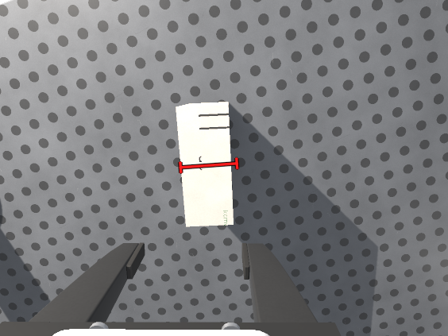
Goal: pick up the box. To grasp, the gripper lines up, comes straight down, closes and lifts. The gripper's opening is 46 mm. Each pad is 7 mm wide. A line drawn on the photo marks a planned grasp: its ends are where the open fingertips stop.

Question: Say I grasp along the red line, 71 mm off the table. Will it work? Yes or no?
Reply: Yes
